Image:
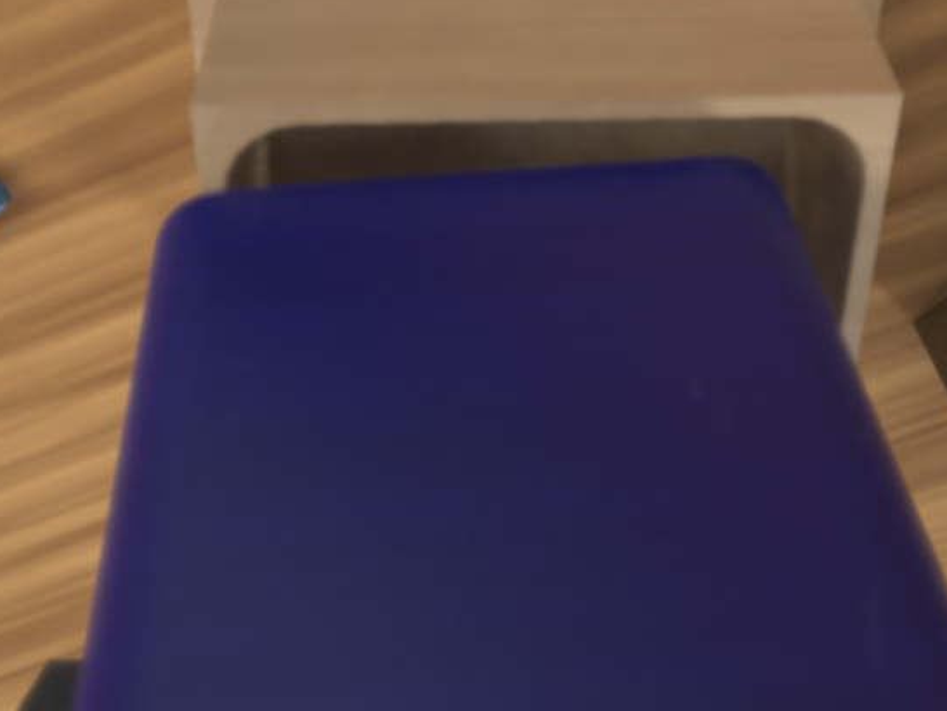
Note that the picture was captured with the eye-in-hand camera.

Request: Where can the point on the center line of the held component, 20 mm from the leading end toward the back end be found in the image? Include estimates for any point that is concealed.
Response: [508, 648]
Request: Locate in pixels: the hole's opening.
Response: [544, 365]
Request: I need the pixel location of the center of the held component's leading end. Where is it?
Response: [482, 411]
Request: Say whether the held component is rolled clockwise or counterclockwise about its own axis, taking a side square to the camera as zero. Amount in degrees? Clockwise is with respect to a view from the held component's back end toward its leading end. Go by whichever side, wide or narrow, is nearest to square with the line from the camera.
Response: clockwise, 3.2°
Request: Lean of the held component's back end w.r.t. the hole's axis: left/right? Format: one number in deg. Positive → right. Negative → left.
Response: 3.1
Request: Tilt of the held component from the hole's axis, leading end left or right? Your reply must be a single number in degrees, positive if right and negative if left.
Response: -3.1
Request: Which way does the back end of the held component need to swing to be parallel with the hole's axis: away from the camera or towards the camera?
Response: away
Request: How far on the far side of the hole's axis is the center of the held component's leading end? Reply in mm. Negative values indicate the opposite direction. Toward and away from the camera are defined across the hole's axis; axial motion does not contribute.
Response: 1.4
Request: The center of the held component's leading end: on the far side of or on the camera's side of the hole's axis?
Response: far side
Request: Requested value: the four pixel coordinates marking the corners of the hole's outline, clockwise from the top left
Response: [216, 125], [876, 114], [804, 555], [266, 574]
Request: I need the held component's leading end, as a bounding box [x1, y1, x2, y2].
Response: [145, 149, 789, 635]
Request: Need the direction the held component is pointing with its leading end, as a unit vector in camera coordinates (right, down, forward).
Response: [-0.11, -0.50, 0.86]
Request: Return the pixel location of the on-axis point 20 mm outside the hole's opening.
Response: [563, 596]
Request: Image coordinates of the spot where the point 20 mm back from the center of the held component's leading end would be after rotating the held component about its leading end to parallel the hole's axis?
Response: [490, 655]
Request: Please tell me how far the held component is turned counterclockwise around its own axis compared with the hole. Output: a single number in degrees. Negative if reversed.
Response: 1.4
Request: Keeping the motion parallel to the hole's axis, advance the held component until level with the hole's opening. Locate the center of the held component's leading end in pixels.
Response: [481, 383]
